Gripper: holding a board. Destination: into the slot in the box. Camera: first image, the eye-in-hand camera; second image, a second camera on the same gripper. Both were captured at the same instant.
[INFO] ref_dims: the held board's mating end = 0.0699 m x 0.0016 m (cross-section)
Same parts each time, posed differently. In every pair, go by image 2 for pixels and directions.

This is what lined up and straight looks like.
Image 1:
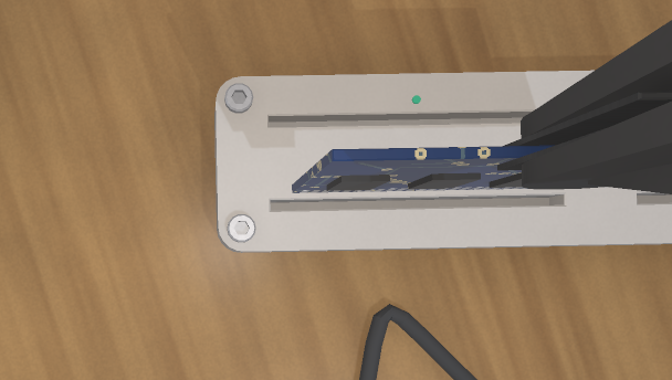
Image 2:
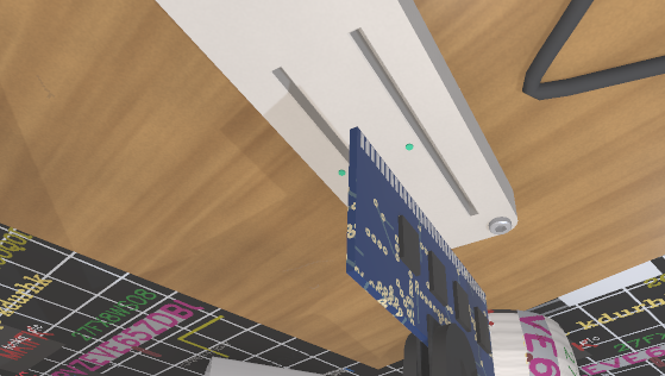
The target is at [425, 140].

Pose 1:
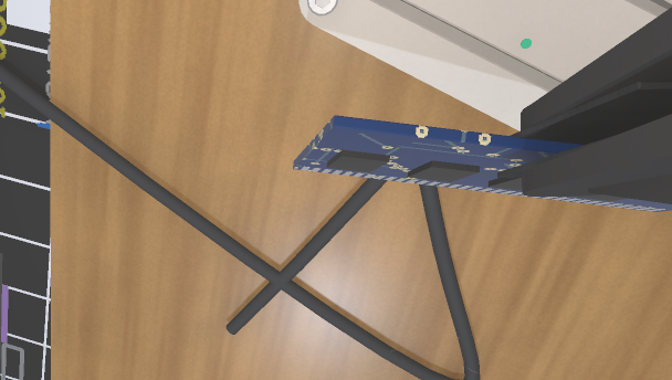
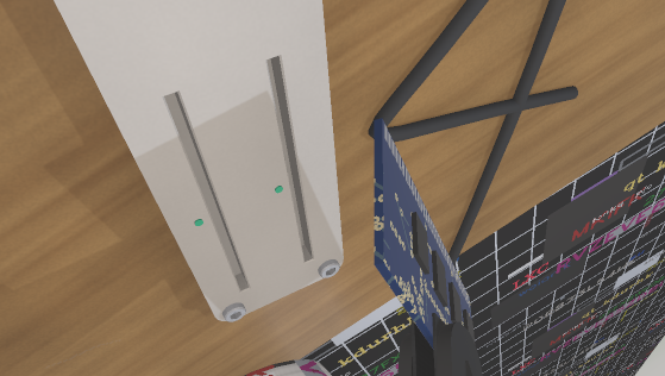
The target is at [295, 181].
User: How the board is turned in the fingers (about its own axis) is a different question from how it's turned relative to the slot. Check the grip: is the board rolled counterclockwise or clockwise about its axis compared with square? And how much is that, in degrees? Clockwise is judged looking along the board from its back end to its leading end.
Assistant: clockwise, 8°

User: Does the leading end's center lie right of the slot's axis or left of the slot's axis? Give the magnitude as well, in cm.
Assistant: right, 2.0 cm

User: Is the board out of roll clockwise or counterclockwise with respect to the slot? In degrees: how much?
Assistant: counterclockwise, 21°

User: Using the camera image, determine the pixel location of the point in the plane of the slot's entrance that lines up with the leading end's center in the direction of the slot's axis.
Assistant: [373, 148]
